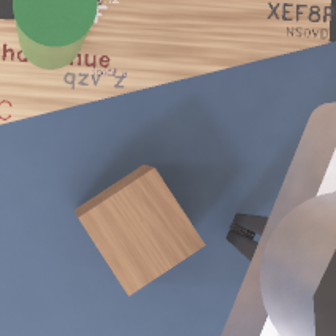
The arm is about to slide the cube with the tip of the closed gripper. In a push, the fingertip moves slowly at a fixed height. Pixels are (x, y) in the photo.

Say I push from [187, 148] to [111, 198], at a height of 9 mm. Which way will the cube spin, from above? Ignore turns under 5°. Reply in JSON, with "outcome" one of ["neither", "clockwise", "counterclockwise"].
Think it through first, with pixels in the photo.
In the photo, it goes mostly left.
The center of mass is at [136, 226].
The push's line passes above the center of mass.
Pushing left, above the center of mass, turns it counterclockwise.
Answer: {"outcome": "counterclockwise"}
